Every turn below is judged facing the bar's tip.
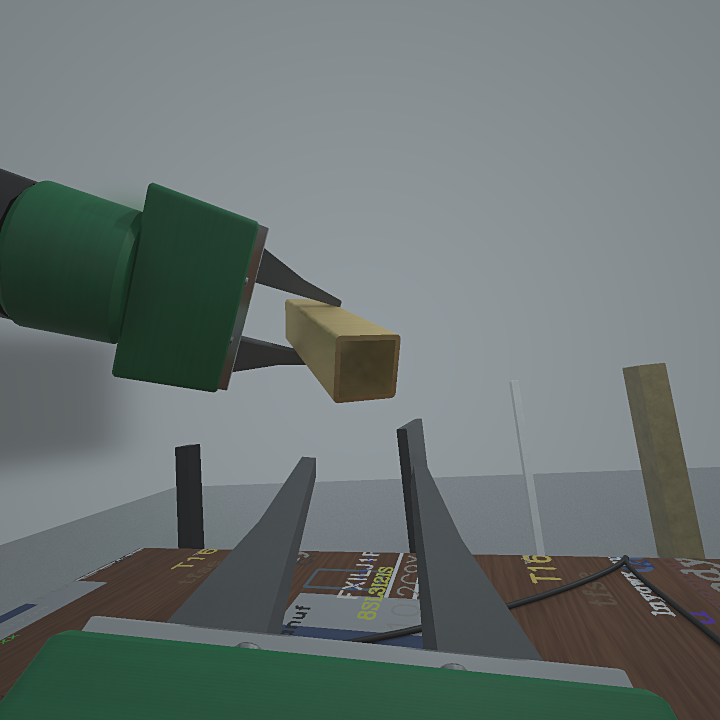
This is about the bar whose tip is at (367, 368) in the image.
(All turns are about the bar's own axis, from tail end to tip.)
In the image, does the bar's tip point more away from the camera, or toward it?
Toward

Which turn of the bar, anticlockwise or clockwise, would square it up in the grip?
Clockwise

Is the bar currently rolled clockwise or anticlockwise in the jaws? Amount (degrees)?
Anticlockwise, 15°
